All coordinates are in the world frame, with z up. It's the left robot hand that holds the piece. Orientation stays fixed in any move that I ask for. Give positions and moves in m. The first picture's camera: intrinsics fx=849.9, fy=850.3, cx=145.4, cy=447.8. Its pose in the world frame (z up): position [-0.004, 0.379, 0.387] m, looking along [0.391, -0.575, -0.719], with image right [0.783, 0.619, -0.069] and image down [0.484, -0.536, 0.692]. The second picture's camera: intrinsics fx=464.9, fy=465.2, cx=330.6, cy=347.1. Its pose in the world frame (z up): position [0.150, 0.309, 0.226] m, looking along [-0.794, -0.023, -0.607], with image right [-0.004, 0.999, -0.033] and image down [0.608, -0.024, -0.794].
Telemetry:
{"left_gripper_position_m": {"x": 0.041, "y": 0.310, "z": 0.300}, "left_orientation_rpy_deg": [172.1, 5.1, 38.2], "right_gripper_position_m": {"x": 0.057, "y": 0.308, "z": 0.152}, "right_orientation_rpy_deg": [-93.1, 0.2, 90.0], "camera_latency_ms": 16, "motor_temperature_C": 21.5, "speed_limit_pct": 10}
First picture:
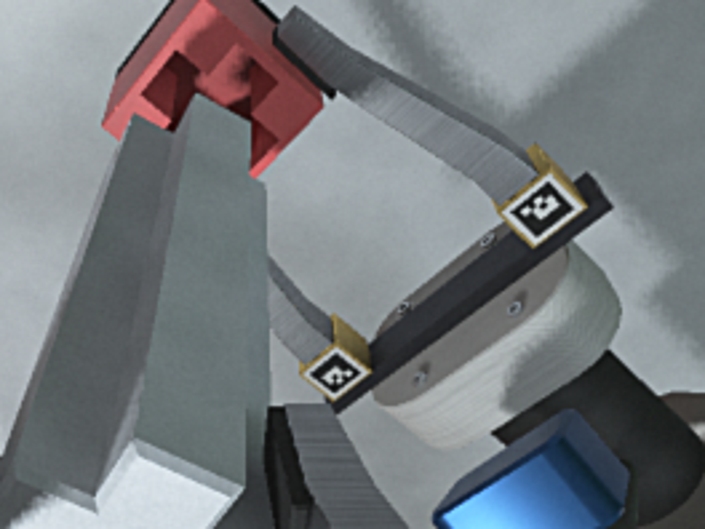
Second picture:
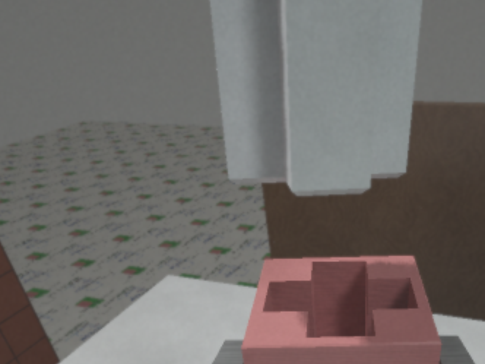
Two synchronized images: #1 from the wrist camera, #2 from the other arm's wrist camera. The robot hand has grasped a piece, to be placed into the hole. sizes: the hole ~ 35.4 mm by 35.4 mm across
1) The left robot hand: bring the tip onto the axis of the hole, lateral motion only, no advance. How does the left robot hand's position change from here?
{"x": 0.002, "y": 0.005, "z": 0.000}
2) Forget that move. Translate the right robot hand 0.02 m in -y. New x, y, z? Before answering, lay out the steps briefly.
Now at {"x": 0.057, "y": 0.308, "z": 0.152}
Move by {"x": 0.000, "y": -0.020, "z": 0.000}
x: 0.057 + 0.000 = 0.057
y: 0.308 - 0.020 = 0.288
z: 0.152 + 0.000 = 0.152
=> {"x": 0.057, "y": 0.288, "z": 0.152}
